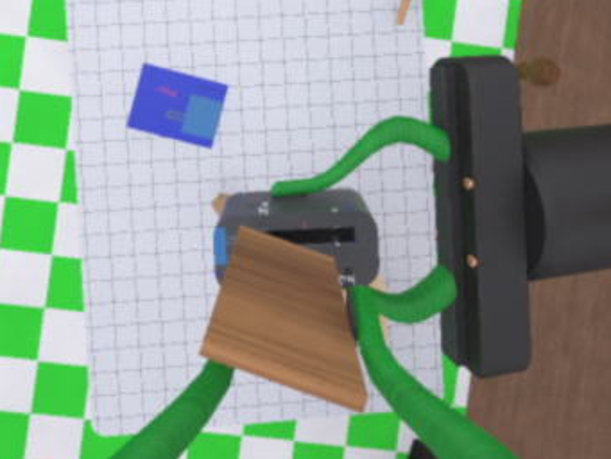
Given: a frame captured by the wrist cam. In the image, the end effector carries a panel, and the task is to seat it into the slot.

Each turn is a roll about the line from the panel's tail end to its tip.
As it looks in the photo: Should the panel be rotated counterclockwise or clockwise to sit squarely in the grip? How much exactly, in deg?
Counterclockwise, 22°
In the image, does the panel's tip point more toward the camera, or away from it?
Away
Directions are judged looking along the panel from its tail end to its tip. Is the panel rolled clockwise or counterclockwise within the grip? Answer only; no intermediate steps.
Clockwise
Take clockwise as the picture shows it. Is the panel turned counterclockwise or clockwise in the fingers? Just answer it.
Clockwise
